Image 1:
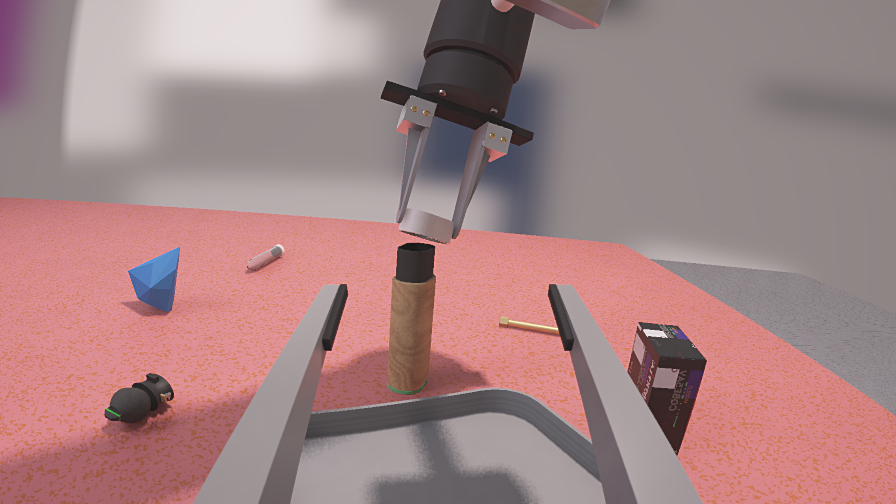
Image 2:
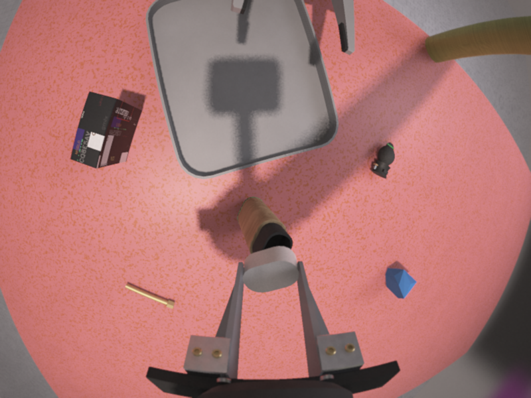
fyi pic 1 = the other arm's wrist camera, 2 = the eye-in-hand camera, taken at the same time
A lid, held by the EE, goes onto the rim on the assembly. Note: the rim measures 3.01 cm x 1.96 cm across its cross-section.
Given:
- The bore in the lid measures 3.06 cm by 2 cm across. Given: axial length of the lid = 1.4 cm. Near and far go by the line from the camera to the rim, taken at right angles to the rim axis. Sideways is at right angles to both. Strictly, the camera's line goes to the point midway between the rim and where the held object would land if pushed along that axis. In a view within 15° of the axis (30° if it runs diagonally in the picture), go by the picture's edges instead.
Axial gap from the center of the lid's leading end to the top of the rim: 5.3 mm
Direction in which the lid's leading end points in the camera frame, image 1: [-0.25, 0.97, -0.06]
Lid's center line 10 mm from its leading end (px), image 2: (270, 273)
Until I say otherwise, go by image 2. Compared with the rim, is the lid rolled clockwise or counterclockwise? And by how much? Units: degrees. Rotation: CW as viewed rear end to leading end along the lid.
Clockwise, 41 deg
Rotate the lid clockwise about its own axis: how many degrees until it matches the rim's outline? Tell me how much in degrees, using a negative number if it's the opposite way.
-41
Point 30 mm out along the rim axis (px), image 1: (420, 198)
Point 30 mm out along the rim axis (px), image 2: (289, 275)
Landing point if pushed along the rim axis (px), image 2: (268, 259)
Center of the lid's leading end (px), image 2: (270, 262)
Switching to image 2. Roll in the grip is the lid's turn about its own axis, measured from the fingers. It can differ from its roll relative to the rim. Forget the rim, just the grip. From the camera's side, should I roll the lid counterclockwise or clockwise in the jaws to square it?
clockwise
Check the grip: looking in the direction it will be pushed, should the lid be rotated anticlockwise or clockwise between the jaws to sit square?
It should be rotated clockwise between the jaws.
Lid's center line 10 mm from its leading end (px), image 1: (428, 222)
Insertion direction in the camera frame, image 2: [-0.23, -0.23, 0.95]
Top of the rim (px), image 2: (275, 252)
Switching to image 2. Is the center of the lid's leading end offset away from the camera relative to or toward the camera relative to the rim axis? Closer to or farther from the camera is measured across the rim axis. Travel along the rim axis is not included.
Away
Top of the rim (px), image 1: (416, 246)
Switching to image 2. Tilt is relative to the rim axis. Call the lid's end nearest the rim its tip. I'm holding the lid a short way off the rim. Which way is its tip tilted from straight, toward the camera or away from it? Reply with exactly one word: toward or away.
toward
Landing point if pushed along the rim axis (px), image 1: (423, 245)
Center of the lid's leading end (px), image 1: (423, 237)
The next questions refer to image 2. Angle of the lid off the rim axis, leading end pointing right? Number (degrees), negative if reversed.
17
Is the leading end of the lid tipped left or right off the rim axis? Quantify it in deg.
Right, 17 deg
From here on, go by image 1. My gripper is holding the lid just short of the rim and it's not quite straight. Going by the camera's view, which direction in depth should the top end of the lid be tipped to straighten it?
Toward the camera
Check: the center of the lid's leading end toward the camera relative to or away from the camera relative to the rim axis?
Away
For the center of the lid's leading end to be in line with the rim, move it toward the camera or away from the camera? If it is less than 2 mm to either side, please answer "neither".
Toward
